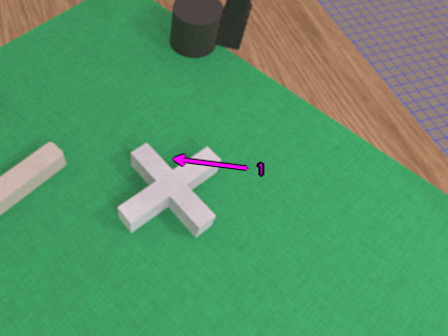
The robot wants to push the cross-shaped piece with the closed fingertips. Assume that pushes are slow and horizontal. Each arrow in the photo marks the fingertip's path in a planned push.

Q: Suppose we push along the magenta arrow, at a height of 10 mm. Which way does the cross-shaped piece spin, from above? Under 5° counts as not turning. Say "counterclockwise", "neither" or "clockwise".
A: counterclockwise
